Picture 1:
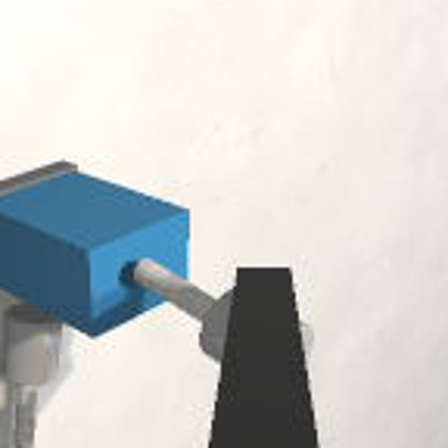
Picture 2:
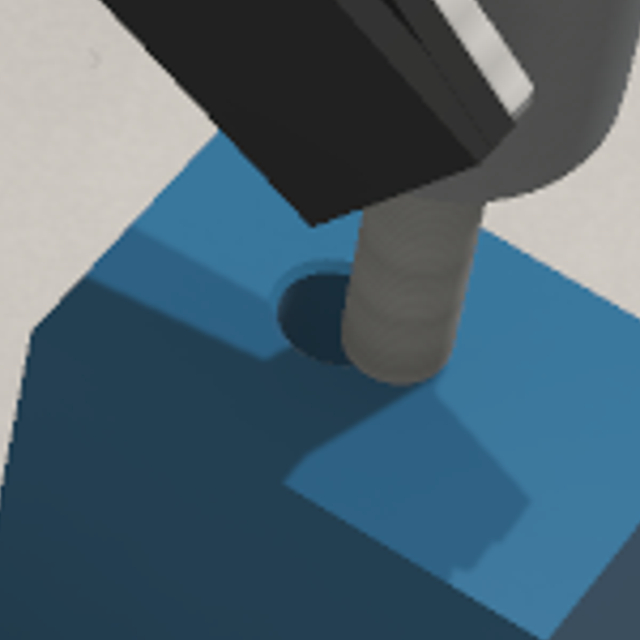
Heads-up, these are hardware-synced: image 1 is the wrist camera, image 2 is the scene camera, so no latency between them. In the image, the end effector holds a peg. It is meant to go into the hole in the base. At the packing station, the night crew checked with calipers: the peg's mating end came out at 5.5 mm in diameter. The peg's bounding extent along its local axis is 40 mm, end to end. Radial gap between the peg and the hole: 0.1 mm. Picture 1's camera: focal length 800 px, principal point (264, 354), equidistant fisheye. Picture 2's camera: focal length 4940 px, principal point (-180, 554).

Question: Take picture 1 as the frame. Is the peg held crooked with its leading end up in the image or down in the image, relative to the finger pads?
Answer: up
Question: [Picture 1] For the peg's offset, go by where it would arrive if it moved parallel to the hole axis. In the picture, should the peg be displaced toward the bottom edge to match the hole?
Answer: Yes
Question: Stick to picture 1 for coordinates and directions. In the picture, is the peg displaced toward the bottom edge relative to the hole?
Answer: No
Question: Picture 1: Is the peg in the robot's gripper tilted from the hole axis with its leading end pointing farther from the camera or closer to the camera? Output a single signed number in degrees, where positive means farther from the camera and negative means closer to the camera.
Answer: -5.6
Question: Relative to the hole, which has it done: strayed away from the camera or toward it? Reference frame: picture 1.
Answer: away
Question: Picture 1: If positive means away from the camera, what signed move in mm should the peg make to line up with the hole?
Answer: -2.5 mm
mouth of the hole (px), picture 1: (130, 275)
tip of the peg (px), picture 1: (143, 270)
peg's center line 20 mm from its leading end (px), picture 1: (214, 314)
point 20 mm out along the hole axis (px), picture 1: (201, 306)
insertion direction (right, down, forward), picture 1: [-0.79, -0.36, 0.49]
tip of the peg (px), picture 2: (397, 335)
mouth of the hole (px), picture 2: (337, 312)
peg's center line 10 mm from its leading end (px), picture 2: (421, 221)
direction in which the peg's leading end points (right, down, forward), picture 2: [-0.01, 0.50, 0.87]
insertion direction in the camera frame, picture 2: [-0.09, 0.60, 0.79]
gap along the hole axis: 0.6 mm
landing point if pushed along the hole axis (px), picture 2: (395, 343)
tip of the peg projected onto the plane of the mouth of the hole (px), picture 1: (141, 269)
